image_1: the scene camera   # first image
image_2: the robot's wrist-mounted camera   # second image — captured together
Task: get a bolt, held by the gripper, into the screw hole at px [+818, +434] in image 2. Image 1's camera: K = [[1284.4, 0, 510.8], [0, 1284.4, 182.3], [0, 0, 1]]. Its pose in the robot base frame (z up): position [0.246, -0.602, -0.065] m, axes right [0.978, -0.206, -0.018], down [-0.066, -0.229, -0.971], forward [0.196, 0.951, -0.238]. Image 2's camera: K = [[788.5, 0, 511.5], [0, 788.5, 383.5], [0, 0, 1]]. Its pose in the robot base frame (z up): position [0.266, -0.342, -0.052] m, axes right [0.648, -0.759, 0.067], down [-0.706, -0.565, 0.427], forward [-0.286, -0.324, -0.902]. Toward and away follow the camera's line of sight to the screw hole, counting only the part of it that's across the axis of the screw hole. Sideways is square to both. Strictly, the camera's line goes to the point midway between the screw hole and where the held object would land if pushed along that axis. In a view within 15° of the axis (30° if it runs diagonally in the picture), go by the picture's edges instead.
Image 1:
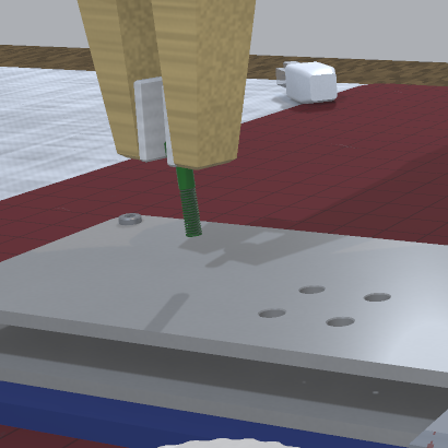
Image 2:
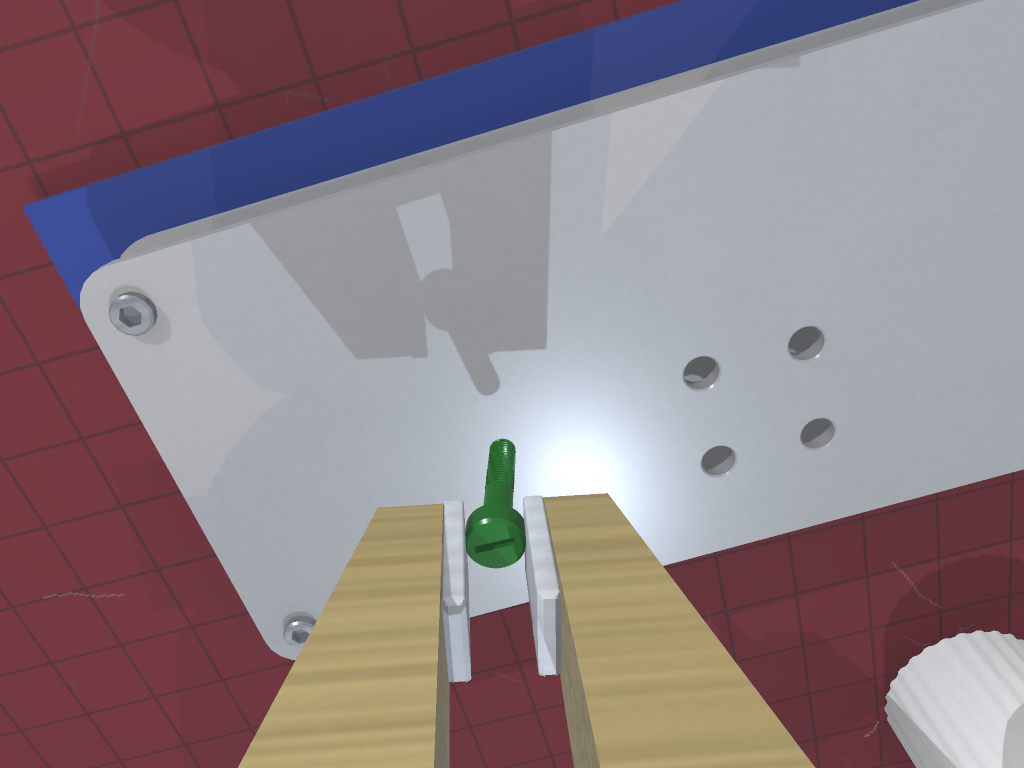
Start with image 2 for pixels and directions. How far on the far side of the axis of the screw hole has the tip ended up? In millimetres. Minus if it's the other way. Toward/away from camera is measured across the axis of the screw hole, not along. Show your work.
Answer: Image 2: tip at [502, 449], screw hole at [818, 434]
Image 1: tip at [194, 235], screw hole at [340, 321]
Let g be the gap along the axis, d the offset away from image 2's camera, and s the offset to the right in image 2
s ≈ -33.6 mm
In image 2 it looks -18.8 mm out along the axis: 0.61 g + 0.76 d + 0.21 s = -18.8
In image 1 it looks 17.1 mm out along the axis: 0.94 g - 0.32 d - 0.11 s = 17.1
Solving: g = 7.1 mm, d = -21.1 mm
So: -21.1

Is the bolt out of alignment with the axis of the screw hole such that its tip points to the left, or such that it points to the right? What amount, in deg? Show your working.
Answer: Tip at [502, 449]
10 mm back along its center line: [498, 500]
If it were straight, that would be at [508, 499]
The difference has a component of 8.7 px to the left
At about 9.82 px/mm, that's 8.7 / 9.82 = 0.9 mm
Its tail end leans asin(0.9 / 10) = 5° that way, so its tip points to the right
So: 5° right
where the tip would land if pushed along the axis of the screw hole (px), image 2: [499, 419]
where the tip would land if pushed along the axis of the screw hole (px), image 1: [197, 273]
